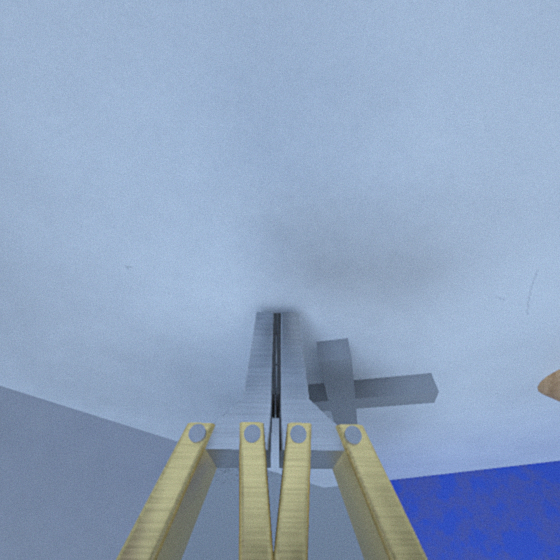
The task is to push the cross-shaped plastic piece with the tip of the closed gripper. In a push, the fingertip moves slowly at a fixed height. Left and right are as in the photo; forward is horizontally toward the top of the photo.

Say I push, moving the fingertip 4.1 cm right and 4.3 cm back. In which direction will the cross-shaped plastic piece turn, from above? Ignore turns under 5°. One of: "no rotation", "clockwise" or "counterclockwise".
clockwise

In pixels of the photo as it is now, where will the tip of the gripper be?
[355, 376]

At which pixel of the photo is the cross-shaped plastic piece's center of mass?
[341, 395]
